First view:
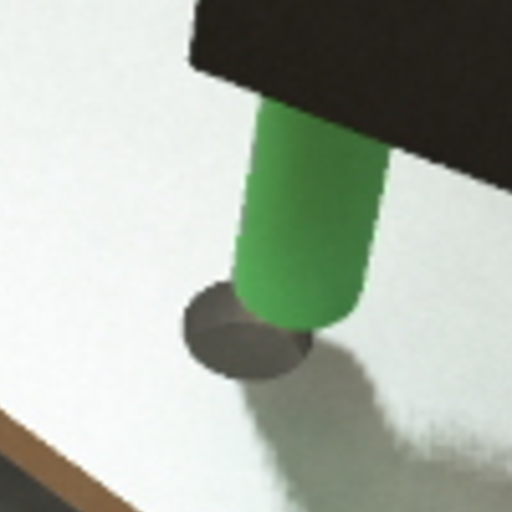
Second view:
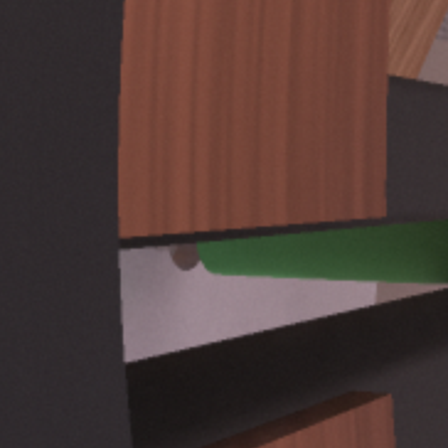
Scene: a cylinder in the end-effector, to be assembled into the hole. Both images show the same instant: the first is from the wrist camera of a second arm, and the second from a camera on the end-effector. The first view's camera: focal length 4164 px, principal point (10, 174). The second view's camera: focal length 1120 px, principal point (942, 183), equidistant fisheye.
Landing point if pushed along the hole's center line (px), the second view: (173, 236)
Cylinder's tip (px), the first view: (297, 278)
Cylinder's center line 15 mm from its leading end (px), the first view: (321, 148)
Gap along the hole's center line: 0.008 m
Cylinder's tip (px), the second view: (217, 237)
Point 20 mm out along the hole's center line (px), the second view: (303, 239)
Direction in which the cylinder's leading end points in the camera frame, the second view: [-1.00, -0.01, 0.00]
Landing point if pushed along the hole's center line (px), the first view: (289, 344)
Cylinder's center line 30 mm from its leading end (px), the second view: (404, 243)
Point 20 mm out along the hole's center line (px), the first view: (265, 154)
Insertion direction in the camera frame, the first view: [-0.02, 0.66, 0.75]
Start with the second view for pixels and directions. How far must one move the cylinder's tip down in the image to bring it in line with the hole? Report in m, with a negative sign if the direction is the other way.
0.000
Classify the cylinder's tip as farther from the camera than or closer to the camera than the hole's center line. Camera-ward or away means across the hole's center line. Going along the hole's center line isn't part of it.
Closer
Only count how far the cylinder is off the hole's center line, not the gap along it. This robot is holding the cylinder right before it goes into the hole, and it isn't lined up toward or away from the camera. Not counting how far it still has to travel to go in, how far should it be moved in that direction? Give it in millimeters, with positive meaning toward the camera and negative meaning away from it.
-3 mm
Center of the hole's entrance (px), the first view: (247, 329)
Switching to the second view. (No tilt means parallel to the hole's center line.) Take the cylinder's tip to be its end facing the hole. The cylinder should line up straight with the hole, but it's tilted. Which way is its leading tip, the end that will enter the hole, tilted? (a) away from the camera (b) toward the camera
a
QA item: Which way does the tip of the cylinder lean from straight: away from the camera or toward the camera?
The tip leans 3° away from the camera.
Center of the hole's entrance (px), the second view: (187, 234)
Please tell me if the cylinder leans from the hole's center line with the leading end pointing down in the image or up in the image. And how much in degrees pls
0 deg
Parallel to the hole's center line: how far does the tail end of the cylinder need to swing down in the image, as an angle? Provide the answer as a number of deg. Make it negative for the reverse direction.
0
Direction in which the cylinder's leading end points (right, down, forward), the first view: [-0.06, 0.63, 0.77]
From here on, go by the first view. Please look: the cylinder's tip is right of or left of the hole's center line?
Right
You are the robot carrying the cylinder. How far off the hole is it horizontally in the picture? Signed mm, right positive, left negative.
+3 mm
